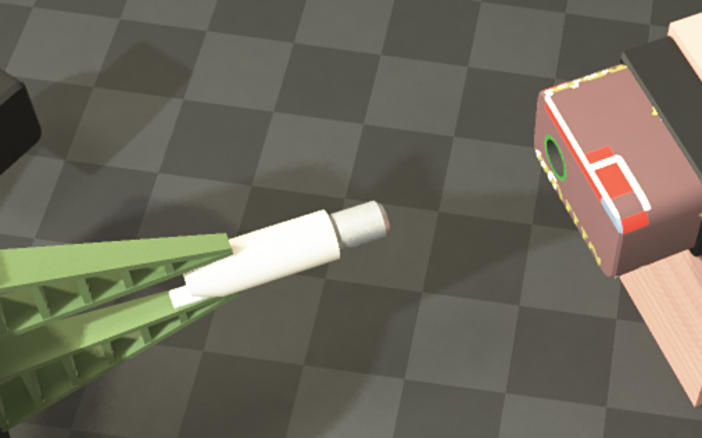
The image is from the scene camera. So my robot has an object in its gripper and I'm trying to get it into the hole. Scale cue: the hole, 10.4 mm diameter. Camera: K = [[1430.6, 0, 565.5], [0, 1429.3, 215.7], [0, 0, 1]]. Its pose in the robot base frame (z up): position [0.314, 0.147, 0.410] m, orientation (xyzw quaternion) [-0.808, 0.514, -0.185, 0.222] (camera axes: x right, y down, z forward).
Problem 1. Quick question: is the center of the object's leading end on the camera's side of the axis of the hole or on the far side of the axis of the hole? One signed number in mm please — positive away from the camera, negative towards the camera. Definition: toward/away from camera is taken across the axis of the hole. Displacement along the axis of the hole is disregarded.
+1

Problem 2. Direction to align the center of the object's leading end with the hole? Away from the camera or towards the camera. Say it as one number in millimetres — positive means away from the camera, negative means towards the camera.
-1

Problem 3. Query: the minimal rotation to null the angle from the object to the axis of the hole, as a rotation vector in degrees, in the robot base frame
[0, -1, 2]
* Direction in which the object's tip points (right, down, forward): [0.91, -0.30, 0.29]
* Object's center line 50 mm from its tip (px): (187, 280)
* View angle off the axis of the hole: 72.5 degrees

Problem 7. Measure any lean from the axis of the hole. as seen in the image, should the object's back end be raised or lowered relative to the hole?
it should be lowered.

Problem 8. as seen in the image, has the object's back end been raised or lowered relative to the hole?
it's been raised.

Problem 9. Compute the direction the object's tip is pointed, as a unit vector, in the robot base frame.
[0.75, -0.67, -0.01]

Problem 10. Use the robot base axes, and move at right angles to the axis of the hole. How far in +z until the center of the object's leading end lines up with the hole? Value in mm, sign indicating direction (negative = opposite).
0
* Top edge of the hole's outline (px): (548, 139)
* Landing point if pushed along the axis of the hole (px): (554, 157)
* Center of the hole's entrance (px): (555, 158)
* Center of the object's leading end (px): (384, 217)

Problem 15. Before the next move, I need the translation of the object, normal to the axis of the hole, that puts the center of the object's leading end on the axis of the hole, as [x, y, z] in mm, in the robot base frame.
[-0.5, -0.6, 0.5]
